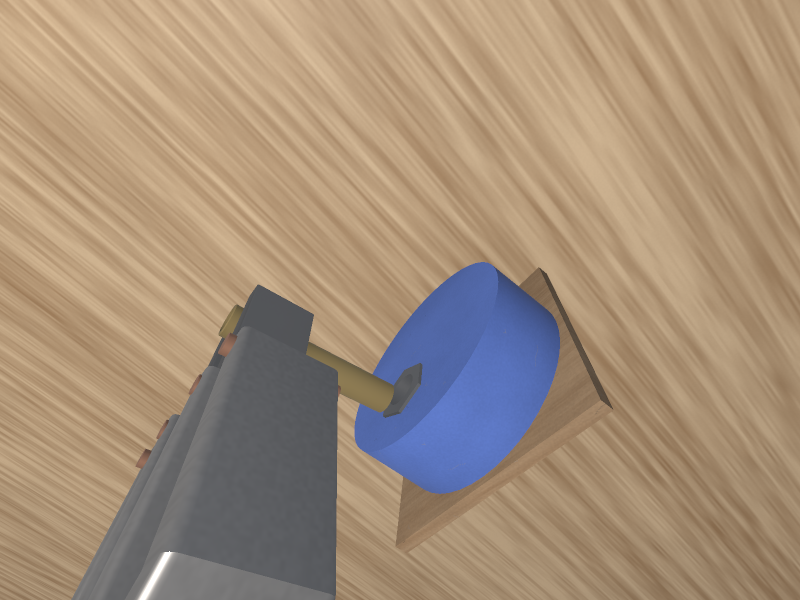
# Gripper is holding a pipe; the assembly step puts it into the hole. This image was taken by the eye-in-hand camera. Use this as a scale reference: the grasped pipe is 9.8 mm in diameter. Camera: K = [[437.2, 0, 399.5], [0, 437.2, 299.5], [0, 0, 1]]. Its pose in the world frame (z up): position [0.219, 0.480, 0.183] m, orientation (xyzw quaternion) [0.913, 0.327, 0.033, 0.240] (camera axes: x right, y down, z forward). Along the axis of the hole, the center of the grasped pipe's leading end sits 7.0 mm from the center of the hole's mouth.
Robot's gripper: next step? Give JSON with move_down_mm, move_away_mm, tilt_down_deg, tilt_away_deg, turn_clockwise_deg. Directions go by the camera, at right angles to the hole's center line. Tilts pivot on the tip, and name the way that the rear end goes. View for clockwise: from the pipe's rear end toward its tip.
{"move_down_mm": -5.5, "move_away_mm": 10.8, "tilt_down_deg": -6, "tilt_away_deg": 9, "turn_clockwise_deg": 0}
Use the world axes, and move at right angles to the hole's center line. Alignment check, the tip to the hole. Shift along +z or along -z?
-z
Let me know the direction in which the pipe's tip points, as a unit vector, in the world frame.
[0.98, 0.00, -0.18]
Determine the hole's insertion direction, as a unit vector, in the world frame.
[1.00, 0.00, 0.00]
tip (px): (384, 397)
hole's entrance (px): (401, 389)
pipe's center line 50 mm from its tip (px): (241, 326)
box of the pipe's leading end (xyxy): [375, 383, 393, 412]
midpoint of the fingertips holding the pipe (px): (269, 322)
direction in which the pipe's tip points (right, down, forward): [0.79, 0.48, 0.38]
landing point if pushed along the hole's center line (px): (401, 409)
